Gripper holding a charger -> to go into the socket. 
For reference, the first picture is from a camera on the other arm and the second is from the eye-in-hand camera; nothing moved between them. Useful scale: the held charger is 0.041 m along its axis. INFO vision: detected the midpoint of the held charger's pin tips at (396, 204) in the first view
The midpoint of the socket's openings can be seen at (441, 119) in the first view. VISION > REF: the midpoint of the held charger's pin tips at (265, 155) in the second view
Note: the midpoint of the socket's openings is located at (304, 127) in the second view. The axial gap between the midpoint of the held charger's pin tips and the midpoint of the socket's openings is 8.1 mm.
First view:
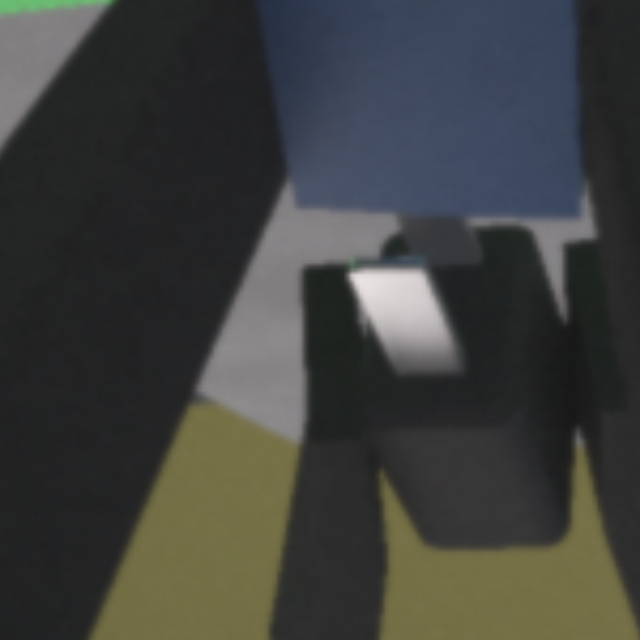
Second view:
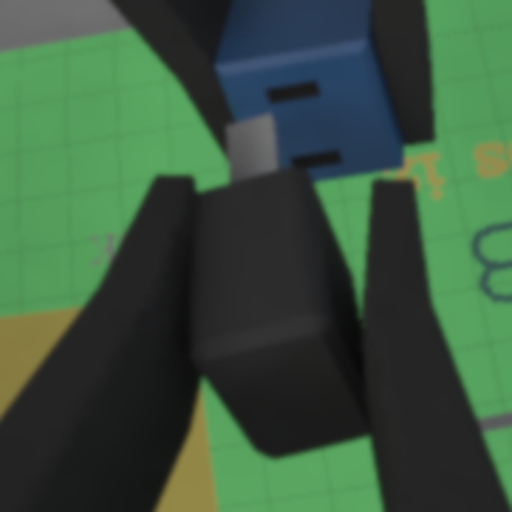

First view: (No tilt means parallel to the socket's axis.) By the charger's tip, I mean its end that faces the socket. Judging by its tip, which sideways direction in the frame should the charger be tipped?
Right
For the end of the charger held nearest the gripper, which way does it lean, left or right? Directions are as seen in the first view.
right
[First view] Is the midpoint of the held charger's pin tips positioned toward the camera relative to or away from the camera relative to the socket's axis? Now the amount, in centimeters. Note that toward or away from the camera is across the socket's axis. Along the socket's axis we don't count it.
toward, 0.1 cm
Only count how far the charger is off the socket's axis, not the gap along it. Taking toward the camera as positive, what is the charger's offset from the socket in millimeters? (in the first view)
1 mm
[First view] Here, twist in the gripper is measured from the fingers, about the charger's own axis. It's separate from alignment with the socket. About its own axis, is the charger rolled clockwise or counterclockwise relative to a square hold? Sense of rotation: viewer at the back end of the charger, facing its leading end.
counterclockwise
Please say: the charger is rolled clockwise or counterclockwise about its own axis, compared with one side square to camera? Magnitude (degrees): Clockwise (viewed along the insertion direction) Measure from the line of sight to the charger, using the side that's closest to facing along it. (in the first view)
counterclockwise, 25°
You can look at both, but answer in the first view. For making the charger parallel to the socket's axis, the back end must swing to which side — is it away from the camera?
no
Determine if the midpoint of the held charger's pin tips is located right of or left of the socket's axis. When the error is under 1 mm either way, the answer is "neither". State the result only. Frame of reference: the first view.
left
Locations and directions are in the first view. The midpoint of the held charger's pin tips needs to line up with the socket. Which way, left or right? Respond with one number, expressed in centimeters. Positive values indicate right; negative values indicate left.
0.5
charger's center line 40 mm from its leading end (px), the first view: (501, 450)
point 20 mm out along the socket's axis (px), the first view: (459, 279)
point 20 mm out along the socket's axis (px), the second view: (292, 222)
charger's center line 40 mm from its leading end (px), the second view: (291, 392)
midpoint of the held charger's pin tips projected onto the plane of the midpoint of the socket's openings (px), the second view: (271, 119)
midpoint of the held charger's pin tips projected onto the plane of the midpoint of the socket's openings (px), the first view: (386, 136)
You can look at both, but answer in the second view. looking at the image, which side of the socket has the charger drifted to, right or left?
left
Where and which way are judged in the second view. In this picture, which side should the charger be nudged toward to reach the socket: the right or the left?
It should be nudged toward the right.
